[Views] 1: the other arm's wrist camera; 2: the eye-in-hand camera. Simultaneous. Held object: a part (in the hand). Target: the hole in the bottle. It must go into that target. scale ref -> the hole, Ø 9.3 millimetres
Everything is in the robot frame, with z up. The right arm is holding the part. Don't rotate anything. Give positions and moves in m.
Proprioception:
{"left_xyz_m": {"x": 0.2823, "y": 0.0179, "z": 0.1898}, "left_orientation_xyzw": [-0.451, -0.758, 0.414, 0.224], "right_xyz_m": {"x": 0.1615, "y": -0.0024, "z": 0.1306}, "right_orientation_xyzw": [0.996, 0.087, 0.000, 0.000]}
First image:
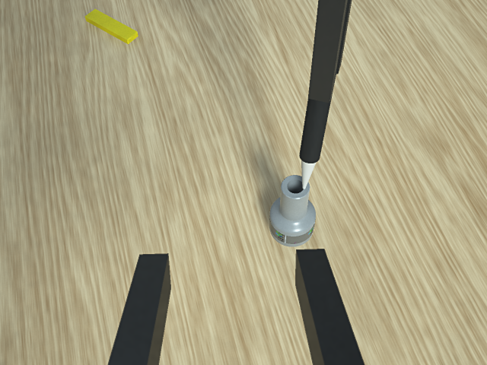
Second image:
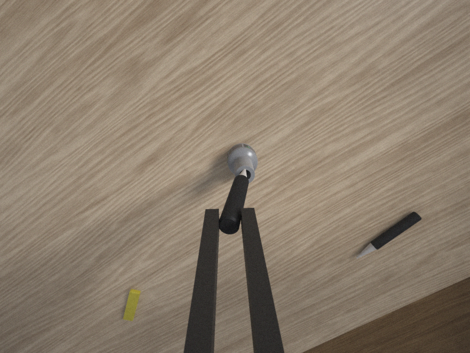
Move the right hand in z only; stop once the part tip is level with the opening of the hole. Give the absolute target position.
{"x": 0.1615, "y": -0.0024, "z": 0.1303}
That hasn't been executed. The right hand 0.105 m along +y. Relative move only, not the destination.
{"x": 0.0000, "y": 0.1050, "z": 0.0000}
